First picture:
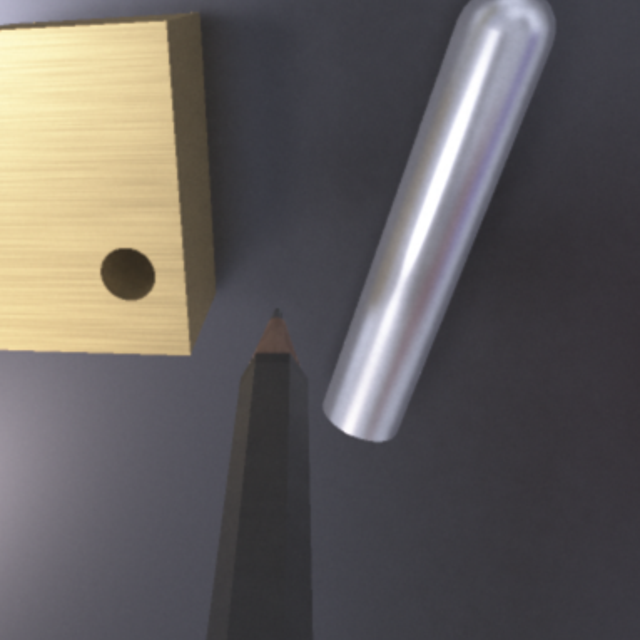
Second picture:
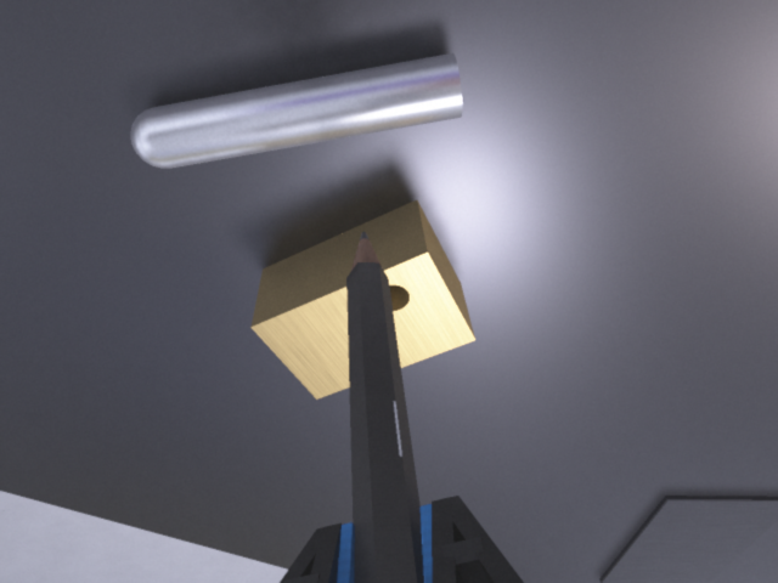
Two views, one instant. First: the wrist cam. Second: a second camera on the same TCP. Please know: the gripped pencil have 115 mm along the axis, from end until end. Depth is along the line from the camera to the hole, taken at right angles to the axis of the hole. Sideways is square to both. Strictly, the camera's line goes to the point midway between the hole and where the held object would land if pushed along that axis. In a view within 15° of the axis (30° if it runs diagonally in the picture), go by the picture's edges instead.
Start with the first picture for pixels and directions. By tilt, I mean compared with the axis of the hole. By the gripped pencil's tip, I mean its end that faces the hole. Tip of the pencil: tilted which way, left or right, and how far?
4° to the left
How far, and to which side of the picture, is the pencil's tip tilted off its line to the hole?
4° to the left
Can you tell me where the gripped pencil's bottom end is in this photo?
(277, 310)
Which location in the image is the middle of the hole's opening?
(127, 274)
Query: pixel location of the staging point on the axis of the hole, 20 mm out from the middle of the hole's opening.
(94, 320)
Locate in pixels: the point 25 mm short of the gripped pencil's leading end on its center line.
(273, 389)
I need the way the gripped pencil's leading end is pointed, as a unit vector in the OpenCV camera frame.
[0.12, -0.39, 0.91]
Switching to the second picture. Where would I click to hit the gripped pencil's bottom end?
(363, 233)
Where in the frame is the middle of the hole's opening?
(392, 298)
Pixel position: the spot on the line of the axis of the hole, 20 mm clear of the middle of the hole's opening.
(397, 344)
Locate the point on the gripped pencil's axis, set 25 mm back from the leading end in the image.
(368, 285)
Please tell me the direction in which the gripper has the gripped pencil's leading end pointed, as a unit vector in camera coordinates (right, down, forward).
[-0.08, -0.57, 0.82]
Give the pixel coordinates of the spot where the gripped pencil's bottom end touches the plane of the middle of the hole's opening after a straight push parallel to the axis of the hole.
(363, 223)
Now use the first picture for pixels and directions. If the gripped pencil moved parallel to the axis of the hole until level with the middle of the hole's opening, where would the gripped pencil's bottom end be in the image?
(280, 299)
